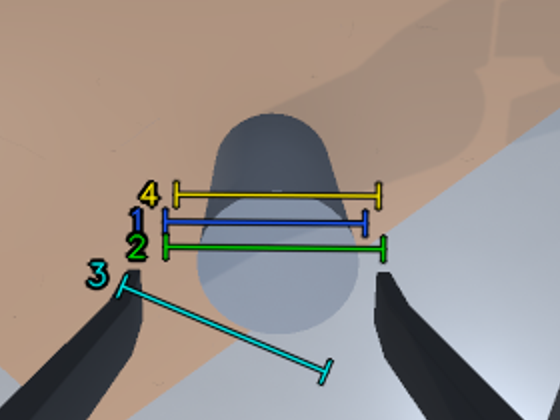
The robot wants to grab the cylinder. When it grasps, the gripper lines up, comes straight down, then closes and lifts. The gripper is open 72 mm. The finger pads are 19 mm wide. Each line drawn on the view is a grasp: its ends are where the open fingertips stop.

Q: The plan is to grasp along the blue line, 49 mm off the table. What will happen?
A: It's held firmly, and lifts cleanly.
